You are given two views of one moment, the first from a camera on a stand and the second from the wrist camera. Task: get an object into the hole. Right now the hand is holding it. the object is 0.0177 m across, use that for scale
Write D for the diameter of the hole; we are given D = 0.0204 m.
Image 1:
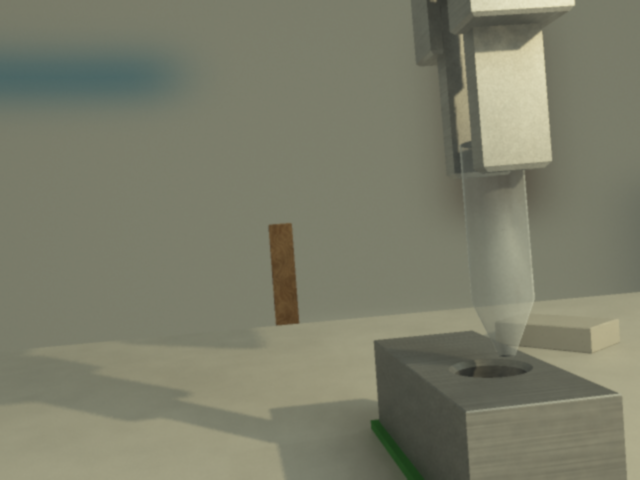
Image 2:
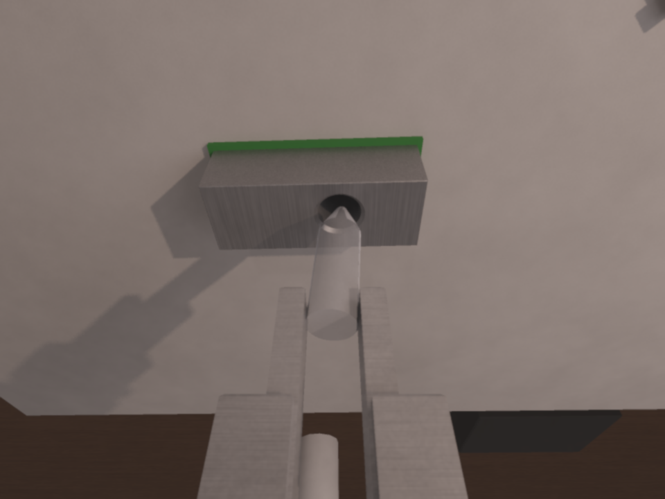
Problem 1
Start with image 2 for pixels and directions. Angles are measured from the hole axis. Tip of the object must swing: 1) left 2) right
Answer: 1
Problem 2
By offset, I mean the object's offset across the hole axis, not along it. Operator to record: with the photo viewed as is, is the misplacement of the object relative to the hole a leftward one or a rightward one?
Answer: Rightward
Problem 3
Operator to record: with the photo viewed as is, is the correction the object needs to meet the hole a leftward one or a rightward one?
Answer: Leftward
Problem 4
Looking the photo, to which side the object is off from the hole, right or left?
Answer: Right
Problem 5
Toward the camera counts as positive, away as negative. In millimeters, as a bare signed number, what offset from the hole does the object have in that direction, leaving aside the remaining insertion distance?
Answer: 5
